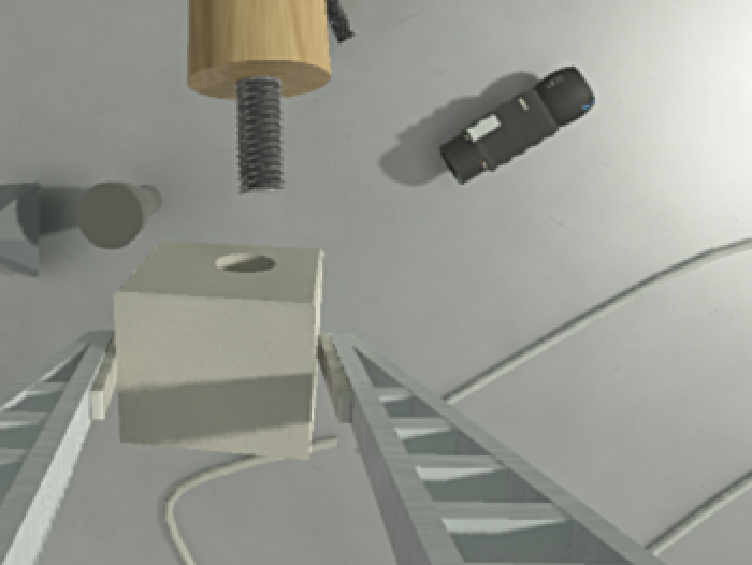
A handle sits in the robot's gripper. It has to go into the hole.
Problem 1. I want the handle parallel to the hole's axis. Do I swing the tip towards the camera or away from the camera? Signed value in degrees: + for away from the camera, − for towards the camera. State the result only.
20
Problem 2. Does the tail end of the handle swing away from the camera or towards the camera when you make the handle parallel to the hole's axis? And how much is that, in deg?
towards, 20°
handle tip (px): [261, 194]
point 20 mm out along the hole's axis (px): [246, 158]
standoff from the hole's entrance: 10 mm
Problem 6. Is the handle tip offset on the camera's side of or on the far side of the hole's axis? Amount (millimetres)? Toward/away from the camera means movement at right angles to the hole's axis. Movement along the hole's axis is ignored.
far side, 14 mm
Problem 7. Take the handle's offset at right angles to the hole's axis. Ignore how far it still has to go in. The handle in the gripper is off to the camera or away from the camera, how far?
Away from the camera, 14 mm.
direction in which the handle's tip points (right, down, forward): [0.03, 1.00, -0.04]
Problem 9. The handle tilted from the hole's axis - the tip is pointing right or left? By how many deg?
right, 3°
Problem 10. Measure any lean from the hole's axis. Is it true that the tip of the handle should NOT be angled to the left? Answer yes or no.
no
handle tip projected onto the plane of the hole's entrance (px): [260, 241]
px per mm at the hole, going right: 5.2
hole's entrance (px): [245, 262]
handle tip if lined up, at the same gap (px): [246, 211]
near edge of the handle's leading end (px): [261, 191]
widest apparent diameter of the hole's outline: 60 px
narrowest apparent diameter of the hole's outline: 19 px
